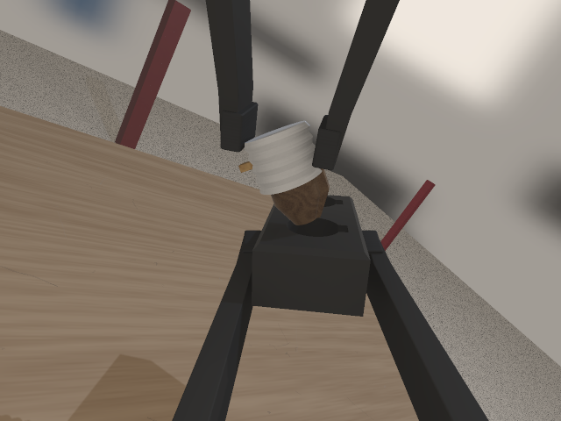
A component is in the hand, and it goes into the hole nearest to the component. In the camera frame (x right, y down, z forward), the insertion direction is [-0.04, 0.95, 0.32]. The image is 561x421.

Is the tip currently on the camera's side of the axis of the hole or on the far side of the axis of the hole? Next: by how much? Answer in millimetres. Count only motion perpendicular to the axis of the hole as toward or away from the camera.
camera's side, 4.1 mm

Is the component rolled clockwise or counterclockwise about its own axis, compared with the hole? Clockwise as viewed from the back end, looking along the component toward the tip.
clockwise

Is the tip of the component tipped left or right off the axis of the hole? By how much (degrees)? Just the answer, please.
right, 21°

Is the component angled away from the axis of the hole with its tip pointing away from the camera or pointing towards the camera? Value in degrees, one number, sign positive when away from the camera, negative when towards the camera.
0

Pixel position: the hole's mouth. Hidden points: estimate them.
(313,226)

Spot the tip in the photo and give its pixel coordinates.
(305,220)

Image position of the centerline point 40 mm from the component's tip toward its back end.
(275,131)

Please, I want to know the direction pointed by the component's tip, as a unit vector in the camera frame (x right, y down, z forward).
[0.33, 0.91, 0.26]

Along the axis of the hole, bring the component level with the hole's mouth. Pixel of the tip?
(305,229)
